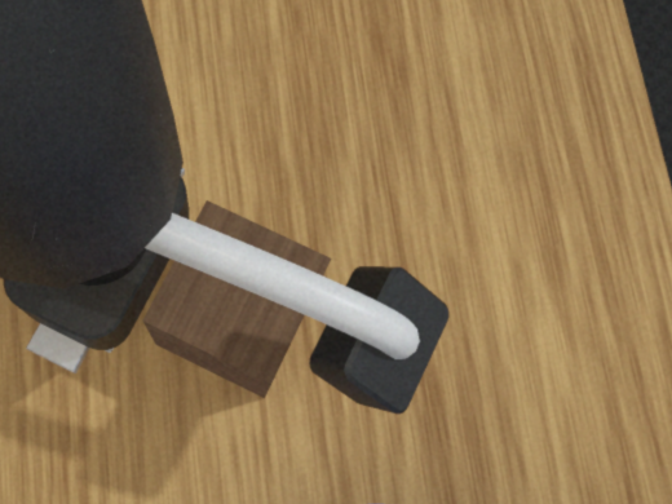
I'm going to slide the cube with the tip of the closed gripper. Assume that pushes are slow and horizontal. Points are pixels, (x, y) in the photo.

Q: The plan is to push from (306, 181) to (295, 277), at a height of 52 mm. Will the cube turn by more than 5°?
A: Yes
